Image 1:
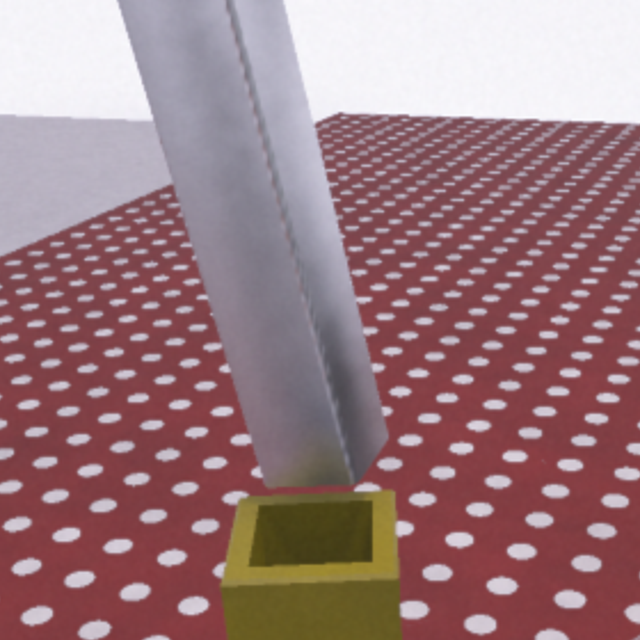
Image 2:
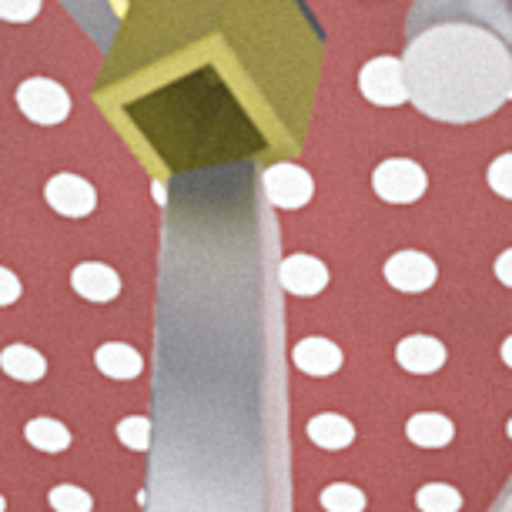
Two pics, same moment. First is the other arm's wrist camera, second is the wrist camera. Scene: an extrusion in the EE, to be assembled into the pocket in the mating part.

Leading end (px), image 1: (327, 460)
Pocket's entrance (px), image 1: (313, 532)
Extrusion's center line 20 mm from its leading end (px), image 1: (275, 266)
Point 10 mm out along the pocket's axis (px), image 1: (304, 435)
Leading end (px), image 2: (222, 208)
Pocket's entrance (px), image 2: (195, 126)
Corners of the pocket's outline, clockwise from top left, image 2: (119, 106), (210, 60), (271, 146), (181, 187)
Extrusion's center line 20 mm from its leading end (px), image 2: (221, 323)
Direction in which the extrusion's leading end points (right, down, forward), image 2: [-0.03, -0.61, 0.79]
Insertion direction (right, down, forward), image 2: [0.13, -0.67, 0.73]
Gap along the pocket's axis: 3.3 mm
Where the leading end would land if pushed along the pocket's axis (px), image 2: (227, 189)
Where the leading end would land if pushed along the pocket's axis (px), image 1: (330, 490)

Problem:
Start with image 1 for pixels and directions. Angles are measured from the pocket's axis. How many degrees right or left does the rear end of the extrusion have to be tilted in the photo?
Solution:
10° right.

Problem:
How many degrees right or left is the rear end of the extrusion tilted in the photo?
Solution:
10° left.

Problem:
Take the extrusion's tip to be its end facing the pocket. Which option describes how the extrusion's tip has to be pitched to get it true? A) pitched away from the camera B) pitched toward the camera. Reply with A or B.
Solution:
A

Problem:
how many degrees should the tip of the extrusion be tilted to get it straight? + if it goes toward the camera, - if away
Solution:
-2°

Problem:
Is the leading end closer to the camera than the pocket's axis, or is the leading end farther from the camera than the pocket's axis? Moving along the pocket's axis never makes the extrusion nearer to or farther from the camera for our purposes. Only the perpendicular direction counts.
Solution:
Farther

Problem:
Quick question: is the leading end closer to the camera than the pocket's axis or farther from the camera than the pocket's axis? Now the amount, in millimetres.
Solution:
7.8 mm farther

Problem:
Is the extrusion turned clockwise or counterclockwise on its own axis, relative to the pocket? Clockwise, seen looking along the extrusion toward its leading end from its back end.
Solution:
Clockwise
